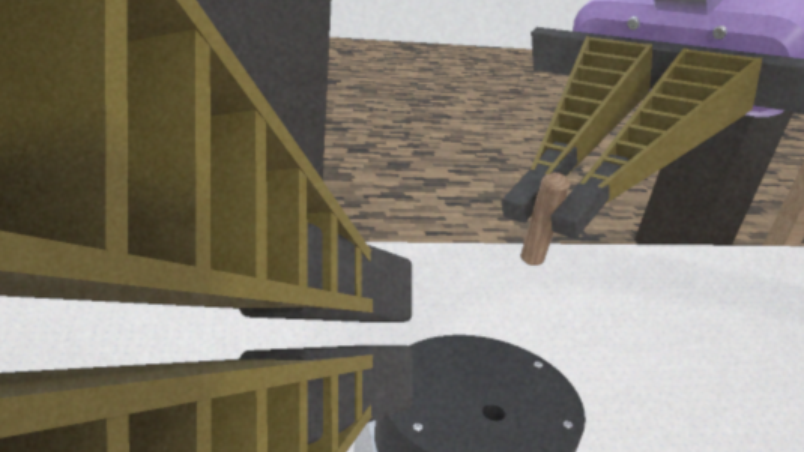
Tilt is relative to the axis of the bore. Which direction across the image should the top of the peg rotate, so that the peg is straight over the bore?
Left
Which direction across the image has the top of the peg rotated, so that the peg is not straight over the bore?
Right
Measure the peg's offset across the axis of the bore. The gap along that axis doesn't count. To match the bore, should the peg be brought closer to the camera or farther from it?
Farther
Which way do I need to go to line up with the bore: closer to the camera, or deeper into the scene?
Deeper into the scene.
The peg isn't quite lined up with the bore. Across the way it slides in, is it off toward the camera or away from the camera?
toward
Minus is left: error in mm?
-1.1 mm
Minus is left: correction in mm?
1.1 mm
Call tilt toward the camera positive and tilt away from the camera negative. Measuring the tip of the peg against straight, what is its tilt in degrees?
-11°
